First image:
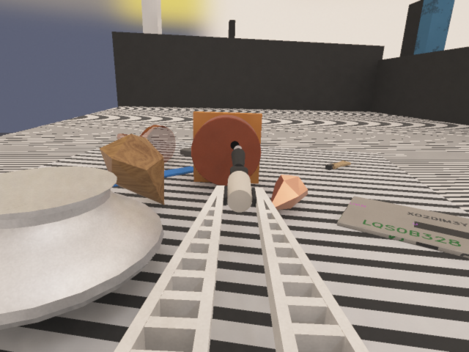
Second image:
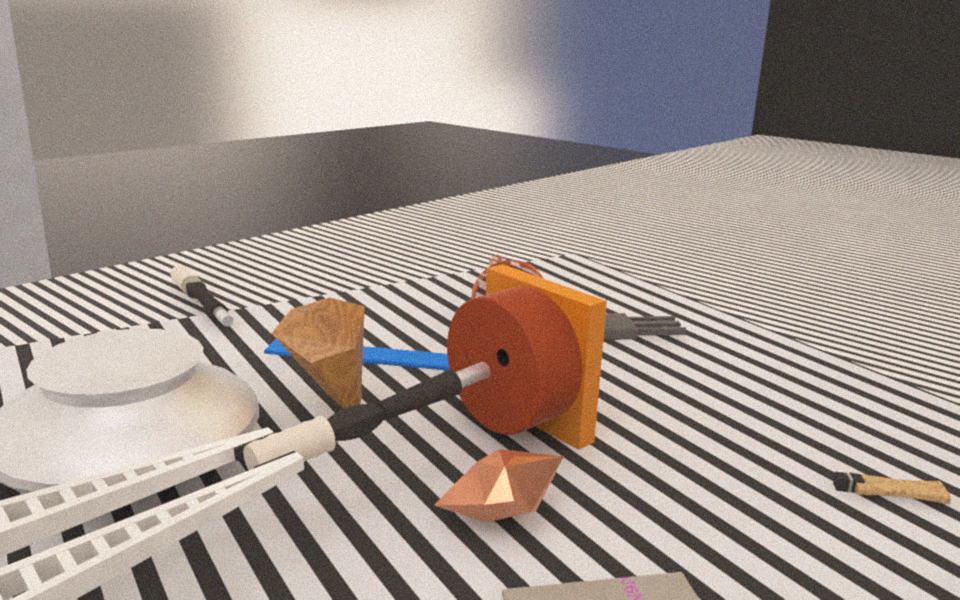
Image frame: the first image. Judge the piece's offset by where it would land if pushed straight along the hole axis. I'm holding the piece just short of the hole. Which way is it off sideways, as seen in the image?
Right.
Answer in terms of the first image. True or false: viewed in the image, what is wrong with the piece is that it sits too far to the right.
True
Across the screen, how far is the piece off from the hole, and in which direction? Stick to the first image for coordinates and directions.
2.5 mm to the right
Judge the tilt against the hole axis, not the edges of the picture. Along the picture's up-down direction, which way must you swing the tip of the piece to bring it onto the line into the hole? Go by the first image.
Downward
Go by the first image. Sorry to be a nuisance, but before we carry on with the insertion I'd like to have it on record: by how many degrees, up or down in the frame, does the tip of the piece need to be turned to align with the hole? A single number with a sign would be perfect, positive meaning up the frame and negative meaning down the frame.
-2.8°
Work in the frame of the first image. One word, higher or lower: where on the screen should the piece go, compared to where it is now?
higher
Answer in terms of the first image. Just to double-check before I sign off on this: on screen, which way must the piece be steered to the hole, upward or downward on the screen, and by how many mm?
Upward, 1.1 mm
